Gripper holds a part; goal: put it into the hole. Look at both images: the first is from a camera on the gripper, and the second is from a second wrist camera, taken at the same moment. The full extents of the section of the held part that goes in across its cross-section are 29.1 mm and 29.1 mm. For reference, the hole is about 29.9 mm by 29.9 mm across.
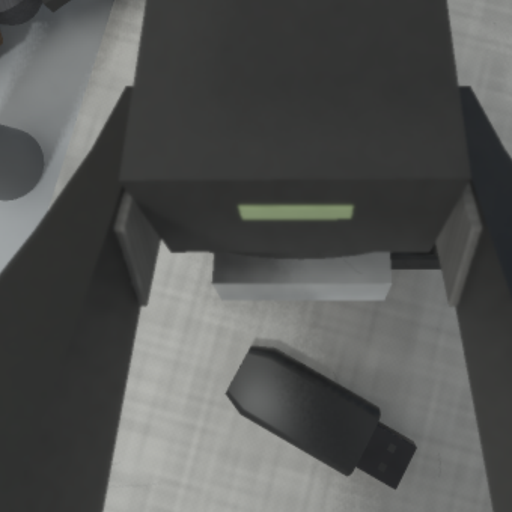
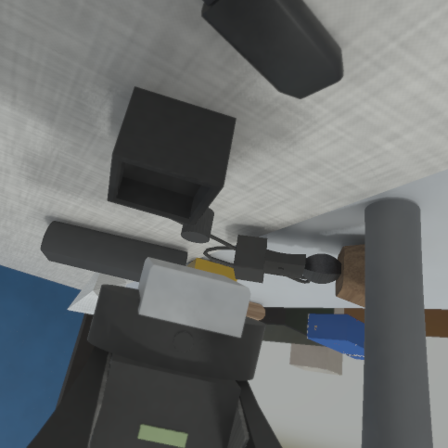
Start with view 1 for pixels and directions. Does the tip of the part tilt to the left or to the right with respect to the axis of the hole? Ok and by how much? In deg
1° right

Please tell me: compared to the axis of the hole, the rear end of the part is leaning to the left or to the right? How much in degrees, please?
1° left

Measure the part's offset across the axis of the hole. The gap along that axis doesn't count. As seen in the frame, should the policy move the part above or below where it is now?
Above

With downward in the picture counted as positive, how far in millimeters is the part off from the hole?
+7.8 mm

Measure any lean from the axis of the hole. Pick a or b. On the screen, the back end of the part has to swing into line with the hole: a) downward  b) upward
a

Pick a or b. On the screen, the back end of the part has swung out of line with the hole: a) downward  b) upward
b

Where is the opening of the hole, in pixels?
[370, 191]

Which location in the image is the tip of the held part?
[303, 225]

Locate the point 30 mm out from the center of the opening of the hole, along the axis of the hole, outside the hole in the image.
[389, 184]

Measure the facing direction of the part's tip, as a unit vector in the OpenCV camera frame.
[0.03, 0.46, 0.89]

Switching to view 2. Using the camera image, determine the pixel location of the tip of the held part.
[193, 270]

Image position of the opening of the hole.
[158, 195]

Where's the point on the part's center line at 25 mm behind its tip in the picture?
[173, 349]

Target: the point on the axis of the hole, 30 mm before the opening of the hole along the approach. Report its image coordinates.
[137, 275]

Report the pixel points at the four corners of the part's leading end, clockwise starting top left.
[148, 257], [223, 275], [248, 287], [153, 264]

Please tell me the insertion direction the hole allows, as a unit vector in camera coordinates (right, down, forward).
[0.22, -0.89, 0.40]

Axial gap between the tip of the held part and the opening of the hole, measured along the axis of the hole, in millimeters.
25.7 mm

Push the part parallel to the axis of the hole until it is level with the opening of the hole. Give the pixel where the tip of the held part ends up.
[207, 199]

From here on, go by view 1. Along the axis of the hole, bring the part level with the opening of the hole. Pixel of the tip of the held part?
[302, 224]

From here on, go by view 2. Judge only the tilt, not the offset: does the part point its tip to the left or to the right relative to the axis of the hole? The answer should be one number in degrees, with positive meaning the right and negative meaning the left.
+1

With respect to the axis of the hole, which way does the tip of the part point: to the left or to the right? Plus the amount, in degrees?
1° right
